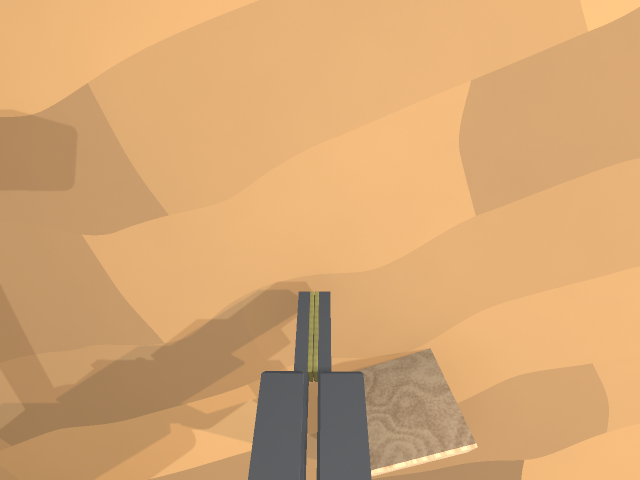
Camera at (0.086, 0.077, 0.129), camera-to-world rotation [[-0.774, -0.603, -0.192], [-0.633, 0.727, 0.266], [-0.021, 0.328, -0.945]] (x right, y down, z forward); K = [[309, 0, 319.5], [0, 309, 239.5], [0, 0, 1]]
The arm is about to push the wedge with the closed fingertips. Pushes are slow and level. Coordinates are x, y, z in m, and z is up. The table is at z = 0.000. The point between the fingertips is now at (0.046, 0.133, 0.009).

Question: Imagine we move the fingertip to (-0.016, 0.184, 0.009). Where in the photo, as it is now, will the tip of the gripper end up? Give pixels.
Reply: (346, 432)

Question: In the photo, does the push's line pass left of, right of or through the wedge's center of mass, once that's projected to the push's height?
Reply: Left of it

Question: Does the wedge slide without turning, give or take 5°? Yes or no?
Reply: No
